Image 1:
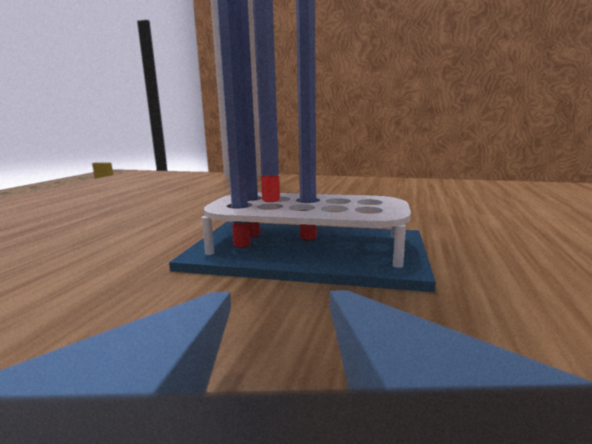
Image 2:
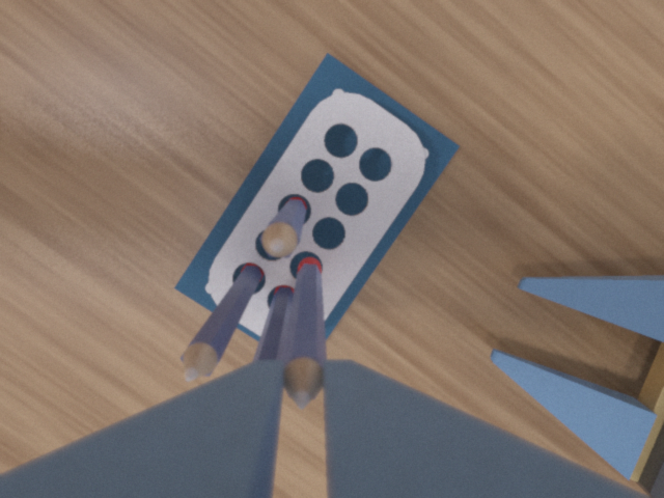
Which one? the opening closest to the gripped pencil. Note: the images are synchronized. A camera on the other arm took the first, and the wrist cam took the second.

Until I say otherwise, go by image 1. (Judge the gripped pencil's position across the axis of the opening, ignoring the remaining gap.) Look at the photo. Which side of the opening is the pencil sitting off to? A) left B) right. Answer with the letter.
B
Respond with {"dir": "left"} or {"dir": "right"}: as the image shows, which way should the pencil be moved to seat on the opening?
{"dir": "left"}
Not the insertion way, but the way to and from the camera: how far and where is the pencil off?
1.5 mm too close to the camera
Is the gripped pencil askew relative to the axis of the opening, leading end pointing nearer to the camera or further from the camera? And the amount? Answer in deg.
0 degrees
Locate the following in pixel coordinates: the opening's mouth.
[270, 206]
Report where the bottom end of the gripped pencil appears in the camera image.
[271, 200]
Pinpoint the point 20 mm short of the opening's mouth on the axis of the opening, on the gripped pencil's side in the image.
[268, 170]
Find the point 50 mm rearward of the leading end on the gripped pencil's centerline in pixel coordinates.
[267, 105]
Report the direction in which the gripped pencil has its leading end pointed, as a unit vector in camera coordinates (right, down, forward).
[0.02, 0.96, 0.28]
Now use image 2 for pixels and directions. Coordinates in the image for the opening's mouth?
[306, 267]
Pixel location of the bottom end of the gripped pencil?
[309, 268]
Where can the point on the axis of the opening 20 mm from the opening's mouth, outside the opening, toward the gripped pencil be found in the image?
[305, 275]
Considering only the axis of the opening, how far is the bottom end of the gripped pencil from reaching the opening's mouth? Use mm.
3.5 mm
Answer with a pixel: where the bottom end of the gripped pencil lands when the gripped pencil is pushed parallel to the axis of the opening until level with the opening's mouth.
[309, 267]
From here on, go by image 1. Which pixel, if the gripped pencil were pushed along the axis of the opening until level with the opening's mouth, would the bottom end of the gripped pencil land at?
[271, 207]
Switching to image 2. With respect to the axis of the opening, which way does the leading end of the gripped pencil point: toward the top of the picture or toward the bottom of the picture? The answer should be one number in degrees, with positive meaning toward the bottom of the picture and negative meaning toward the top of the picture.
0
